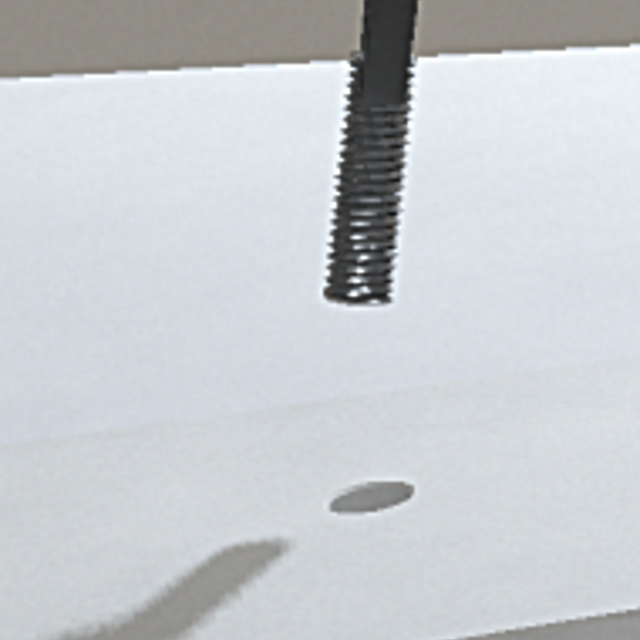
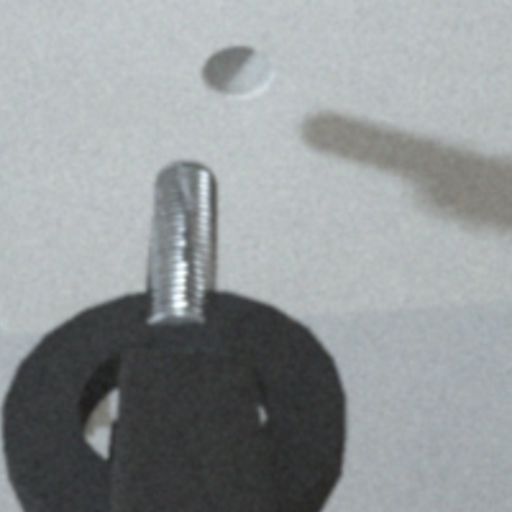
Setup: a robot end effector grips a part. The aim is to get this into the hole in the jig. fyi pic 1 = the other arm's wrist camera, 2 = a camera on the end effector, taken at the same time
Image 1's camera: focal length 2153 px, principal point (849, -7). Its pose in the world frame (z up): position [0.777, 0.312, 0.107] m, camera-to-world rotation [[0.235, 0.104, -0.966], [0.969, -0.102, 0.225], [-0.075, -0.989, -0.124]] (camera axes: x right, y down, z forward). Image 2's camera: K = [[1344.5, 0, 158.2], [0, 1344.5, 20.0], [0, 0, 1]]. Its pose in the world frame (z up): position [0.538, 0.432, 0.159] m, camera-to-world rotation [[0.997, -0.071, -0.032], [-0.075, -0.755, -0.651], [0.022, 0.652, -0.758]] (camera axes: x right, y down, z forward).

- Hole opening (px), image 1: (369, 497)
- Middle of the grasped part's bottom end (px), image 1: (357, 300)
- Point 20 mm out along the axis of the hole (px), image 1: (350, 320)
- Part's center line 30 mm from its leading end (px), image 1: (385, 35)
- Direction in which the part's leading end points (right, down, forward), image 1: [-0.11, 0.99, 0.02]
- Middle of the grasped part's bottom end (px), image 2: (186, 184)
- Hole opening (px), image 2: (238, 73)
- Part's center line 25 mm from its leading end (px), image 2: (179, 322)
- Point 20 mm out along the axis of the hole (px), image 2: (249, 183)
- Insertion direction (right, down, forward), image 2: [-0.02, -0.65, 0.76]
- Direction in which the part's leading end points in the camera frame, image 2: [0.05, -0.49, 0.87]
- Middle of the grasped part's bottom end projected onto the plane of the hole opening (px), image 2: (180, 72)
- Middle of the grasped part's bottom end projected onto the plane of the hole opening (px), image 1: (375, 473)

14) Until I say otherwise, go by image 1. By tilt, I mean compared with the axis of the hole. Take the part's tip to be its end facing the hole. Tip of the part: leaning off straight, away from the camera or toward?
Toward

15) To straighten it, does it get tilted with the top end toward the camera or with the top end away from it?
Top toward

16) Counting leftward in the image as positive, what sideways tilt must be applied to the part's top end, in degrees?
12°

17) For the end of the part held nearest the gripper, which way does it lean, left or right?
right

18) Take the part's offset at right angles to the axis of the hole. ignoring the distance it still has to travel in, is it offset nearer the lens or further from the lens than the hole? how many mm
further from the lens, 8 mm

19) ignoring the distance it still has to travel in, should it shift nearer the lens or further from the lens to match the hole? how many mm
nearer the lens, 8 mm
